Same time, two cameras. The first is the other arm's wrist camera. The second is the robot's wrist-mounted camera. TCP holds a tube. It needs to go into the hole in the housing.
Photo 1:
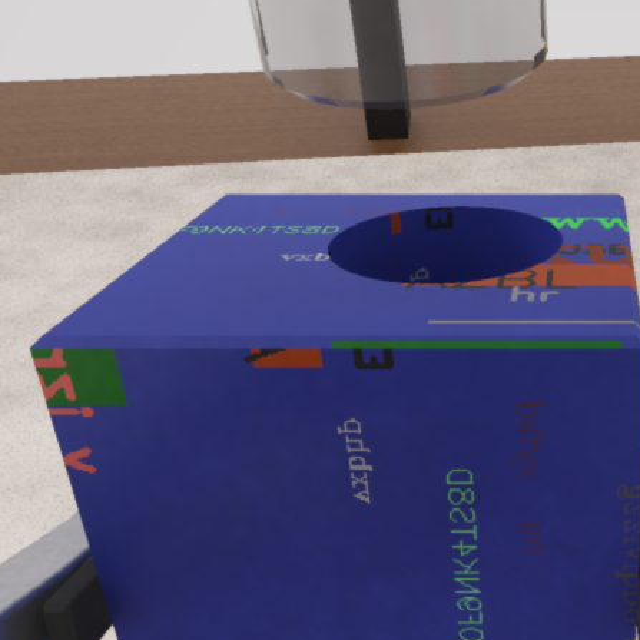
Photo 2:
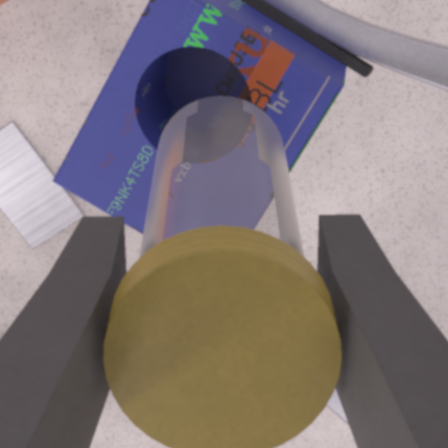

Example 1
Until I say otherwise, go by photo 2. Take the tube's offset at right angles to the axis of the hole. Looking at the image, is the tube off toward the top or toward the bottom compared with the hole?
It's off toward the bottom of the image.
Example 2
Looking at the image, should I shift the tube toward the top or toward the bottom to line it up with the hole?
Shift it toward the top of the image.
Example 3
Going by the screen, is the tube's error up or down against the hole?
The error is down on the screen.
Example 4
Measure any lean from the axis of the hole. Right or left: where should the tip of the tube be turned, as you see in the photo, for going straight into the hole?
right
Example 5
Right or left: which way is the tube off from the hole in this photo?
It's off to the right.
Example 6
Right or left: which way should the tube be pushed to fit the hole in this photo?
It should be pushed to the left.
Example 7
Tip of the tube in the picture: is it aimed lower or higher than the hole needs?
higher
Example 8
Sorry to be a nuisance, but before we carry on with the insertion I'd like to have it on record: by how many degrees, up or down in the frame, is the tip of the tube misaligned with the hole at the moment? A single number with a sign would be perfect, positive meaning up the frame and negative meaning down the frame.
+5°
